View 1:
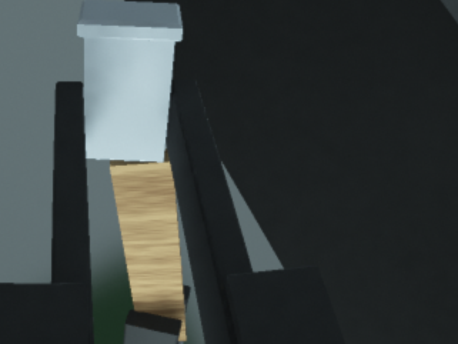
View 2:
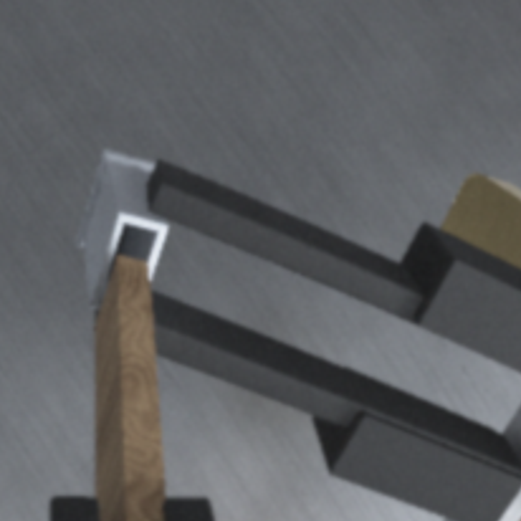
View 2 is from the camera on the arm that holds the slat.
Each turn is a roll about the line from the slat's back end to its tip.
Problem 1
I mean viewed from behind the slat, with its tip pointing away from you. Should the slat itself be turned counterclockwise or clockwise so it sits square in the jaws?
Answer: counterclockwise
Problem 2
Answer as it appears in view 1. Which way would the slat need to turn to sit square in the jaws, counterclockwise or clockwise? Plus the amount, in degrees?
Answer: clockwise, 12°
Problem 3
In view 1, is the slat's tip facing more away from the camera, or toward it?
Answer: toward
